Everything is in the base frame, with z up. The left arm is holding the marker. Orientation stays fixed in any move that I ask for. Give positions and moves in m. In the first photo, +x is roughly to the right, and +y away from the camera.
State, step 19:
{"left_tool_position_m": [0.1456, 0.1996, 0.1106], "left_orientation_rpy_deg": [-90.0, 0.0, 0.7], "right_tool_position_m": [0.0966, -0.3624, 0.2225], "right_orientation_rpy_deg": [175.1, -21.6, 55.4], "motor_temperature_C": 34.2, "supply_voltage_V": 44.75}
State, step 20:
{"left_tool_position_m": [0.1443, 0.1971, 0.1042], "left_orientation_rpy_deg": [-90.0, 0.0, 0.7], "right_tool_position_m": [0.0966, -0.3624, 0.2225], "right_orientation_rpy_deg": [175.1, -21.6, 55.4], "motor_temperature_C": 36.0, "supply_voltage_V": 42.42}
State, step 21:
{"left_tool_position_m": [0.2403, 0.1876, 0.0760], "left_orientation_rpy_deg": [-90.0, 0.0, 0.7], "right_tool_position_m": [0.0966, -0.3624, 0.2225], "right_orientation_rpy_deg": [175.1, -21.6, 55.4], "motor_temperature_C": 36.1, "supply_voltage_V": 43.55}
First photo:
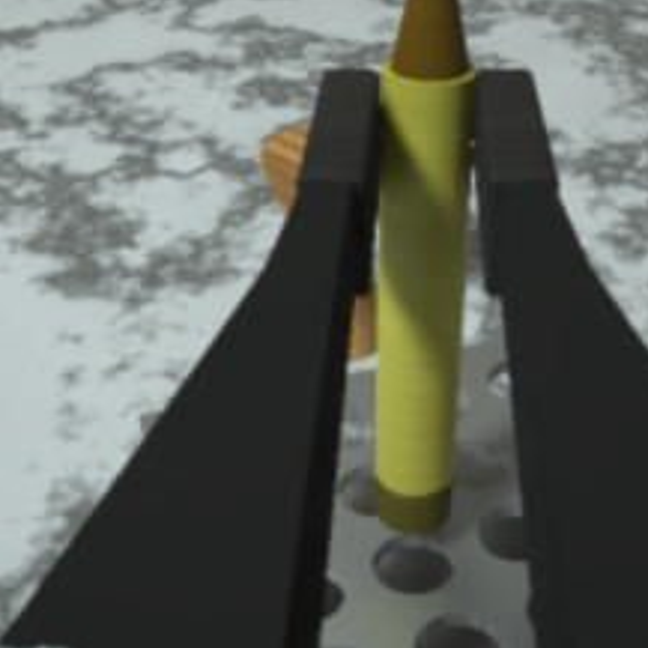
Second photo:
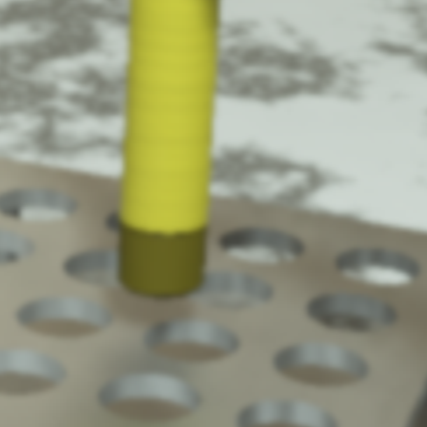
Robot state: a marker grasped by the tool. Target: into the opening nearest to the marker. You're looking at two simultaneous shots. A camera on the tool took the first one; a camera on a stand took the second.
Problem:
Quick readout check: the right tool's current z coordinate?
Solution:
0.2225 m
